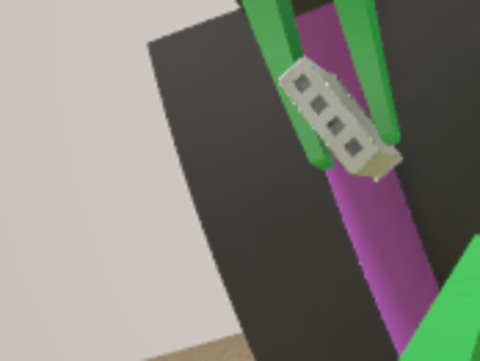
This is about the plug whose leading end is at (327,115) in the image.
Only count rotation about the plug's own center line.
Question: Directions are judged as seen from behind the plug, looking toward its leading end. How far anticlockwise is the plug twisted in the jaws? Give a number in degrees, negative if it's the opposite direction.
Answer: -20
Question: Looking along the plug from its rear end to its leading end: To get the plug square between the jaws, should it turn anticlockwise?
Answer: yes
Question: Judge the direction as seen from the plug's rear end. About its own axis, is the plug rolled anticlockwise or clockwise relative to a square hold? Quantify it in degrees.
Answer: clockwise, 20°
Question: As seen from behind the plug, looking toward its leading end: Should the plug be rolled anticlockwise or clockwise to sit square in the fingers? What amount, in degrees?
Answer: anticlockwise, 20°
